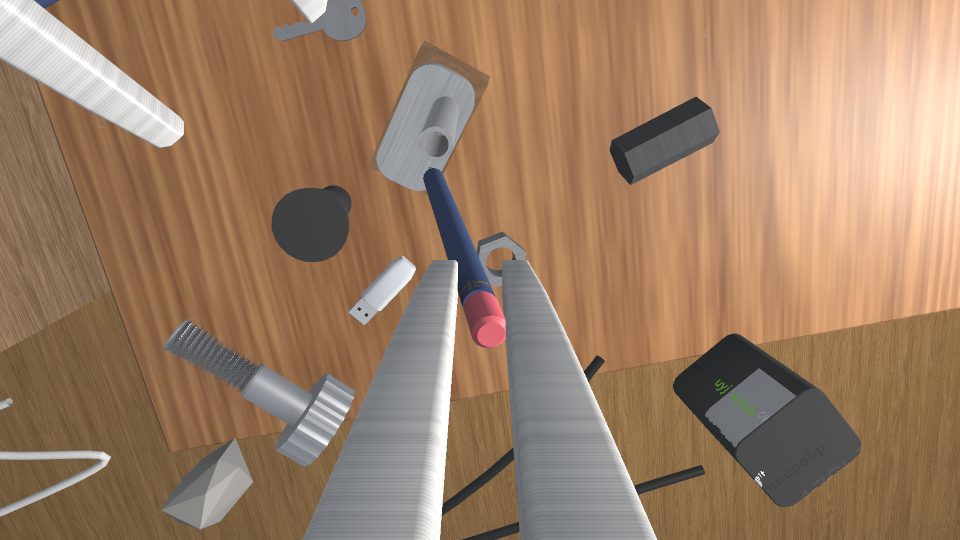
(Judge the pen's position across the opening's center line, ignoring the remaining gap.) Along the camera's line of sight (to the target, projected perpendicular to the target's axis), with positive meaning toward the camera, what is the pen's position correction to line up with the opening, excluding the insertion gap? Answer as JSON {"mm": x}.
{"mm": 9.7}
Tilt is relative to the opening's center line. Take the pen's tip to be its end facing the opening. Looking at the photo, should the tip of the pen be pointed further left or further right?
It should be pointed further right.
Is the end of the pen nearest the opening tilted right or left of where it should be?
left
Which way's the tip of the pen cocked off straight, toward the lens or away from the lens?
Away
